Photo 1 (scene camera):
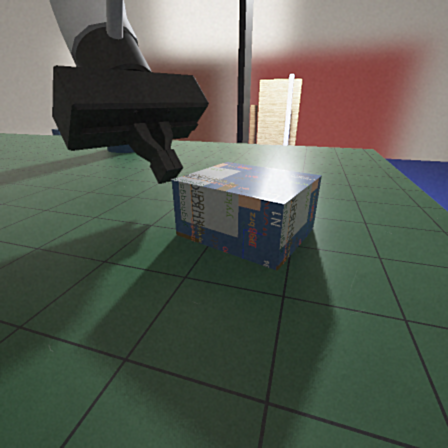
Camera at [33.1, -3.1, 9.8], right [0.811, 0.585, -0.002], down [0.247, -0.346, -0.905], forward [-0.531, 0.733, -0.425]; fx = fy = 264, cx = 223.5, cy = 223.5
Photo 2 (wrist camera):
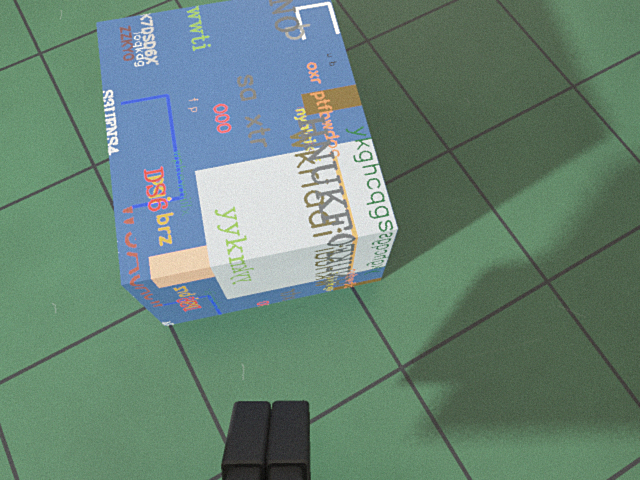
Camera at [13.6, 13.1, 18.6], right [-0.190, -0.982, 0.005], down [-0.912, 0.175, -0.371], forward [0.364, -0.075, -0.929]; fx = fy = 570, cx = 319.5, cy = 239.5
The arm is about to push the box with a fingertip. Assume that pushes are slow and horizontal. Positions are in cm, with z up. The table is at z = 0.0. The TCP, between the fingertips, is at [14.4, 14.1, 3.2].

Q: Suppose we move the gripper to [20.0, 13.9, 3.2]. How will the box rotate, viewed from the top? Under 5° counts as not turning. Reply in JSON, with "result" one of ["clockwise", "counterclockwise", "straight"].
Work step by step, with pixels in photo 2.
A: The push goes from [273, 441] to [249, 239].
In photo 2, it goes mostly up.
The center of mass is at [244, 157]. Projected to the push's height, it's at [241, 142].
The push's line passes through the center of mass.
Pushing up, through the center of mass, slides it with almost no turn.
Answer: {"result": "straight"}

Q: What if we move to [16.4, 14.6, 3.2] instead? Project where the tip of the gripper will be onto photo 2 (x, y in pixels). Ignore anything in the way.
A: [242, 366]
